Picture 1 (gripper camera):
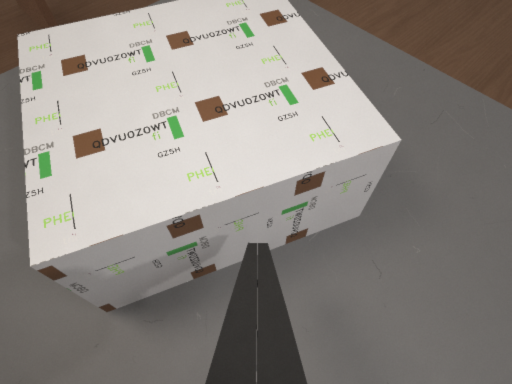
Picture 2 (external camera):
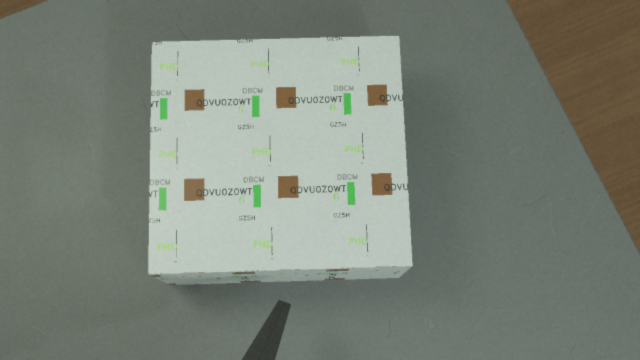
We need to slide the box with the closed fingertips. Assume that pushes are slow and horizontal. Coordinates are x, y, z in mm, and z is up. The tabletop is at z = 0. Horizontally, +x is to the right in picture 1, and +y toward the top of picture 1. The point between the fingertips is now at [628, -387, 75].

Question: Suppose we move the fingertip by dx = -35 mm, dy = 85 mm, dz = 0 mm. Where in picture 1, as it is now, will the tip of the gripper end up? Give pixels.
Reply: [203, 132]

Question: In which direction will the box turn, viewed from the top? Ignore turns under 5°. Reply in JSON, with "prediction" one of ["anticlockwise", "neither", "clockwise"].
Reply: {"prediction": "neither"}

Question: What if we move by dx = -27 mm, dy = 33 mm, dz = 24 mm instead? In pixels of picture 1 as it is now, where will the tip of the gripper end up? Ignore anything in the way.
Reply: [206, 176]
